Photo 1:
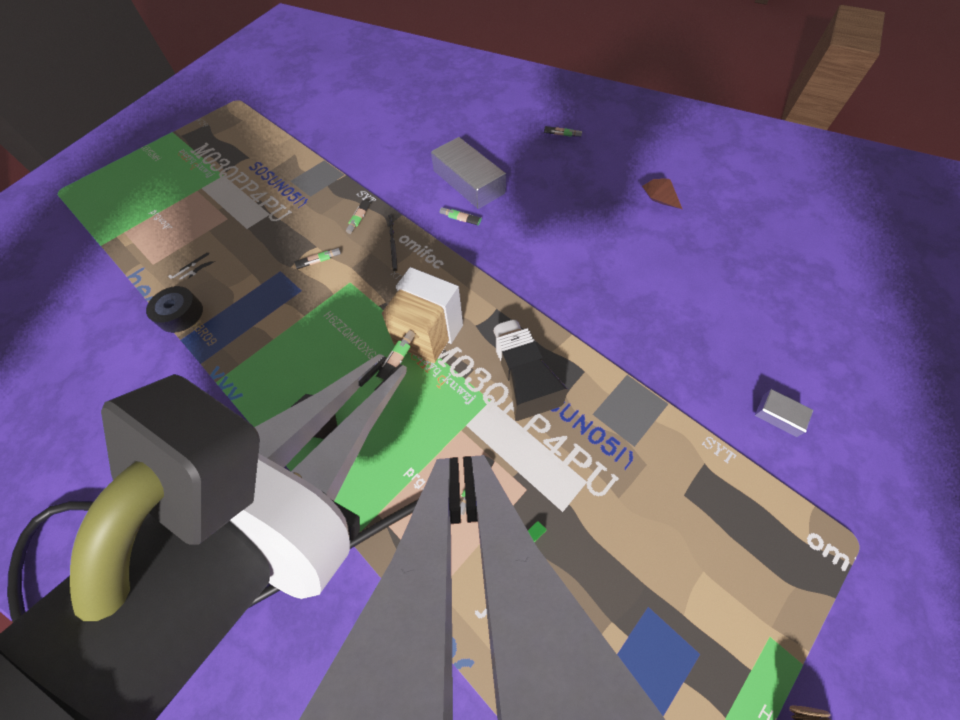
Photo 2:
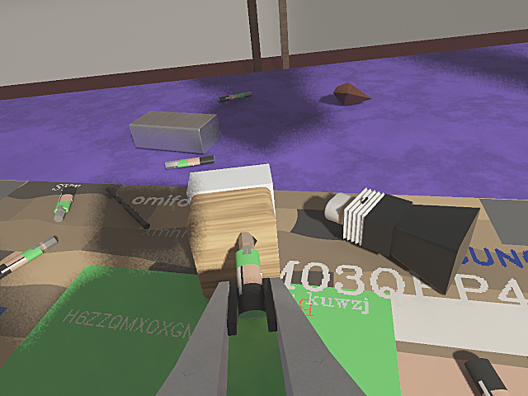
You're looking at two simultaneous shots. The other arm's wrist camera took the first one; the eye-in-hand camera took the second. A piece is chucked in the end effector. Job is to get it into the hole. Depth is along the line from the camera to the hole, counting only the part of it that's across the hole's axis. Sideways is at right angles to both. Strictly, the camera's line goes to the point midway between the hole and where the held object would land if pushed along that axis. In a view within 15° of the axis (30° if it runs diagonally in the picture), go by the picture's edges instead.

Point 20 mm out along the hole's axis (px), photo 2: (251, 277)
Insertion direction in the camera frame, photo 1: [0.46, -0.78, 0.42]
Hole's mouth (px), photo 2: (249, 241)
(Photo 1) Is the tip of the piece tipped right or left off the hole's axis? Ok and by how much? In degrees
Left, 2°
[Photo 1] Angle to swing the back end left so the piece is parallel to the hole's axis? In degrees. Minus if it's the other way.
2
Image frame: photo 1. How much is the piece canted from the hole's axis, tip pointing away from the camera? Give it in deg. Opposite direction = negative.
-1
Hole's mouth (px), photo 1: (415, 334)
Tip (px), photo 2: (245, 236)
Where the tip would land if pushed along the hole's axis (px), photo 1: (412, 331)
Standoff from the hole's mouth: 0.13 cm
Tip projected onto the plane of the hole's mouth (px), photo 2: (245, 234)
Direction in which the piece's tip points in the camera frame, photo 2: [-0.10, -0.57, 0.82]
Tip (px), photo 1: (411, 332)
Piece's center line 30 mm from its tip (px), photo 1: (387, 370)
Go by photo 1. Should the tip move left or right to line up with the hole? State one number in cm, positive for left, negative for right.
-0.27
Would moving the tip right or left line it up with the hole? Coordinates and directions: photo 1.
Right
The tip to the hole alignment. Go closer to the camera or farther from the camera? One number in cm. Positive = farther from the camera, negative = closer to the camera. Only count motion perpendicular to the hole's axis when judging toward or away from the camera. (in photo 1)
0.29
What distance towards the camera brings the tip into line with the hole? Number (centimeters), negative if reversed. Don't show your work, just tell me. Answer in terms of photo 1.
-0.29
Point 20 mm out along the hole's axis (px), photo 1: (398, 358)
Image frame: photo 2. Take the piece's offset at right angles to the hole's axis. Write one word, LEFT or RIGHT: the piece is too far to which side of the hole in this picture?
LEFT
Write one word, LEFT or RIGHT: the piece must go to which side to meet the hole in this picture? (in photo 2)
RIGHT
